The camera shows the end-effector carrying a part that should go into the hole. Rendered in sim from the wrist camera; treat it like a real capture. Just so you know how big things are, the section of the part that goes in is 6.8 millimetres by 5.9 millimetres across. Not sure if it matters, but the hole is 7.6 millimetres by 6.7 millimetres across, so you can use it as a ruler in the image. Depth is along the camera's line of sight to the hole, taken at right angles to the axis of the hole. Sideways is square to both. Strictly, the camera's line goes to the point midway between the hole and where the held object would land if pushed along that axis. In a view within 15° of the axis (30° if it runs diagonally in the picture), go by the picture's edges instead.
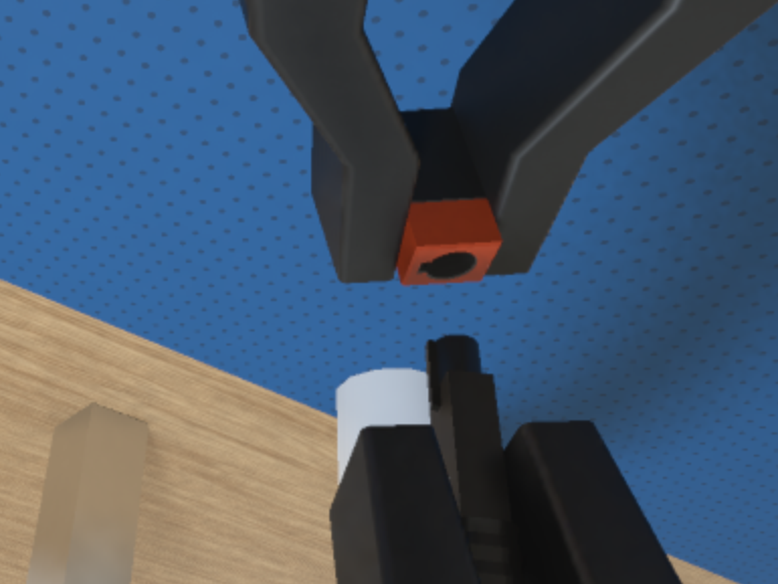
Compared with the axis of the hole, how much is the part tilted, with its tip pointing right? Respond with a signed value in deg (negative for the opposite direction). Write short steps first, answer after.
Tip at (455, 344)
20 mm back along its center line: (469, 481)
If it were straight, that would be at (497, 483)
The difference has a component of 26.9 px left
At about 8.61 px/mm, that's 26.9 / 8.61 = 3.1 mm
Its rear end leans asin(3.1 / 20) = 9° that way, so its tip points right
=> 9
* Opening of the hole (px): (450, 266)
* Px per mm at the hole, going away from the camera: 3.6
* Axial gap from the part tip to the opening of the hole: 11.9 mm
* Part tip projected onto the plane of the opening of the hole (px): (433, 274)
